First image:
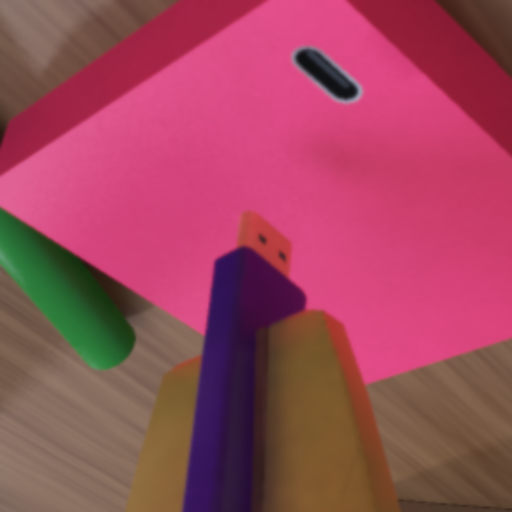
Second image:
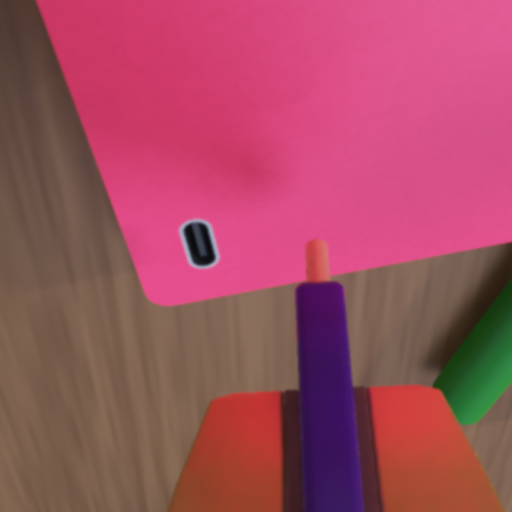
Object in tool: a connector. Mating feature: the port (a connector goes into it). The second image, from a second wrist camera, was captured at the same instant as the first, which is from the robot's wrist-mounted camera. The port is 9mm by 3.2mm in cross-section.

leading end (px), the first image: [266, 229]
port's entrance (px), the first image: [327, 74]
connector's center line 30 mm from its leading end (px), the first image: [244, 449]
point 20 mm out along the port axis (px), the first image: [300, 220]
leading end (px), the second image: [316, 260]
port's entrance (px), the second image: [199, 244]
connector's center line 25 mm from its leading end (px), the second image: [329, 472]
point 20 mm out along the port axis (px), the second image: [212, 383]
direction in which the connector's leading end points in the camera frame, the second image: [-0.03, -0.67, 0.74]
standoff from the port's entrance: 11 mm
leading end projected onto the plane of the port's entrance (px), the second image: [301, 188]
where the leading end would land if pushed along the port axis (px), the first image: [281, 155]
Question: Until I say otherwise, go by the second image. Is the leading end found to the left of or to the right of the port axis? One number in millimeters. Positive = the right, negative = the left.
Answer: 14
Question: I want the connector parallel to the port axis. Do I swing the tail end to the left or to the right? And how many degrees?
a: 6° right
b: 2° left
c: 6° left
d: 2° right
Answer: a
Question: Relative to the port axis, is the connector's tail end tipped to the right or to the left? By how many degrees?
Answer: left, 6°
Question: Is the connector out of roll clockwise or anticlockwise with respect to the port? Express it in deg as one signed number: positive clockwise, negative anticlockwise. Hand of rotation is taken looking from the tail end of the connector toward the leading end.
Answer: 5
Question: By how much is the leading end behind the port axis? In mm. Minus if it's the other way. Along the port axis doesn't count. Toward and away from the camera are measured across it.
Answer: -8
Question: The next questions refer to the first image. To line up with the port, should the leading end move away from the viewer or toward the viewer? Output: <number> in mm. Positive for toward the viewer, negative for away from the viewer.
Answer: 15
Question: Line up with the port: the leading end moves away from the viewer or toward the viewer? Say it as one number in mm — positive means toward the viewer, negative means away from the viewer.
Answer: 15
